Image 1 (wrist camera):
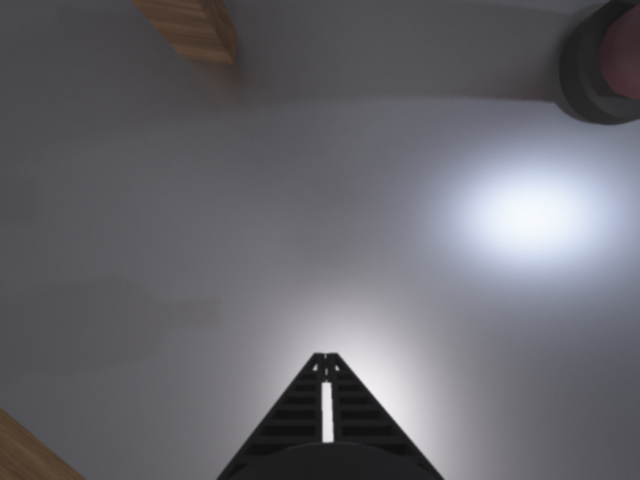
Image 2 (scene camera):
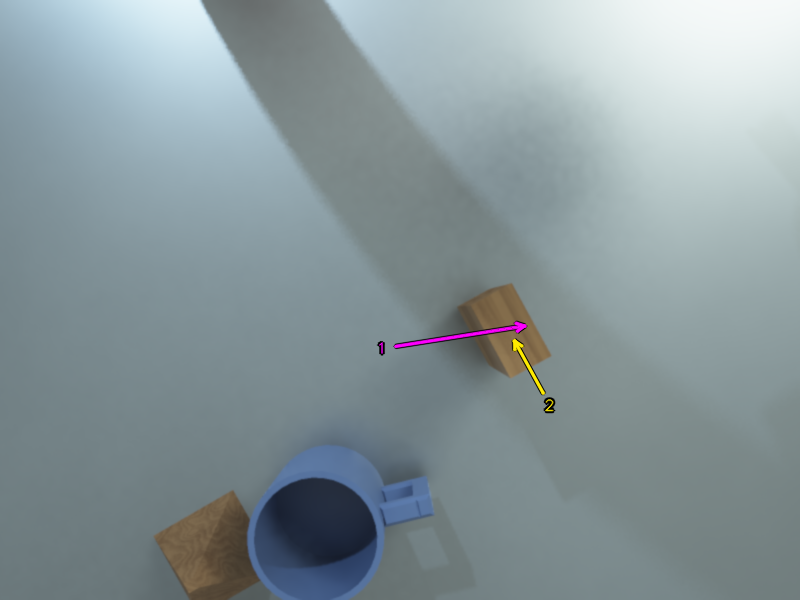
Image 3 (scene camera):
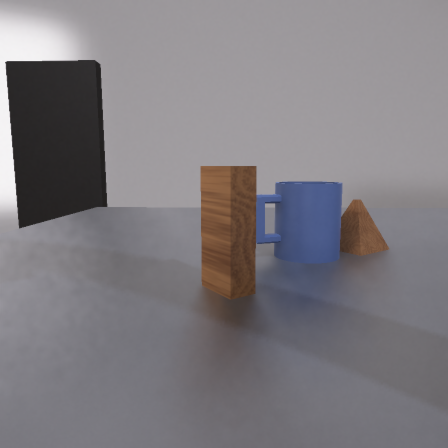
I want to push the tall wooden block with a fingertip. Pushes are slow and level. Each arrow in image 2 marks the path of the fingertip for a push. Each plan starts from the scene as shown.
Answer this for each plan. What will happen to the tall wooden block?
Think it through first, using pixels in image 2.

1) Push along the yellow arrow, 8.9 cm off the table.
Center of mass: (499, 328)
Path: (543, 393) to (514, 340)
The push is 8.9 cm up, and the edge of the base is 2.1 cm past the center of mass.
Tipping takes table friction over about 0.2, and most tables have more.
Answer: It starts to tip over.

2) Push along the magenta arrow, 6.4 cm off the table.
Center of mass: (499, 328)
Path: (395, 346) to (524, 325)
The push is 6.4 cm up, and the edge of the base is 1.4 cm past the center of mass.
Tipping takes table friction over about 0.2, and most tables have more.
Answer: It starts to tip over.
